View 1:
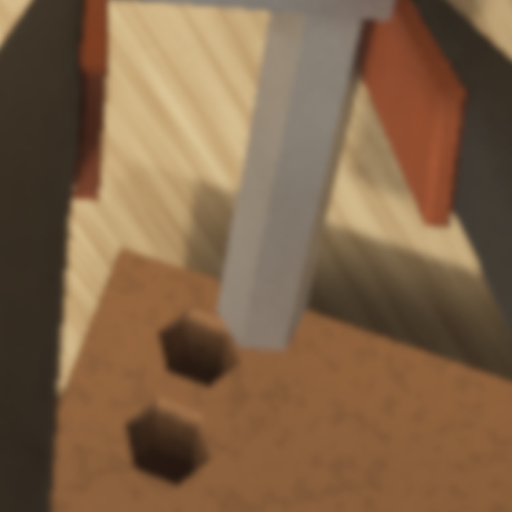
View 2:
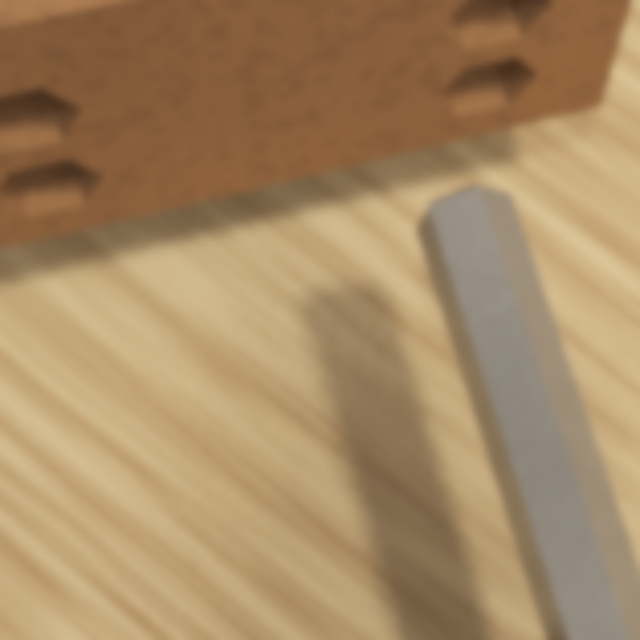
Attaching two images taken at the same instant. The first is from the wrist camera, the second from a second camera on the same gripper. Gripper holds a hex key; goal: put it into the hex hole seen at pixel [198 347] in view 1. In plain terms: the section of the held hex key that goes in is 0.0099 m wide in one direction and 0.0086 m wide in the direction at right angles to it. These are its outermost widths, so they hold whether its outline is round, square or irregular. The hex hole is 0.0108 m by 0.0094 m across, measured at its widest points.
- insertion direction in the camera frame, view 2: [-0.29, -0.91, 0.30]
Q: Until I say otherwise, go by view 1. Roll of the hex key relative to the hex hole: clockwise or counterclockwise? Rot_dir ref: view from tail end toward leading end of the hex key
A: counterclockwise
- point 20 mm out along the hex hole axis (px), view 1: (214, 251)
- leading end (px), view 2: (461, 206)
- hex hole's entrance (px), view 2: (487, 87)
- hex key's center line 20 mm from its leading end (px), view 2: (524, 396)
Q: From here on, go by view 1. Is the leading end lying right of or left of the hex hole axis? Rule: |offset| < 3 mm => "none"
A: right
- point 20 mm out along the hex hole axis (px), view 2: (548, 265)
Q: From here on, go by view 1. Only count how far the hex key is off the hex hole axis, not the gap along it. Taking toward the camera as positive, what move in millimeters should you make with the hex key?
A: -1.9 mm
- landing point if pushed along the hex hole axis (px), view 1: (247, 374)
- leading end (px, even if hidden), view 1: (259, 317)
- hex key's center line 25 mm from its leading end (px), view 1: (287, 184)
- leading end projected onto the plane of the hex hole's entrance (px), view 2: (424, 95)
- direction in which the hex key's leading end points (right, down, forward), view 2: [-0.29, -0.91, 0.30]
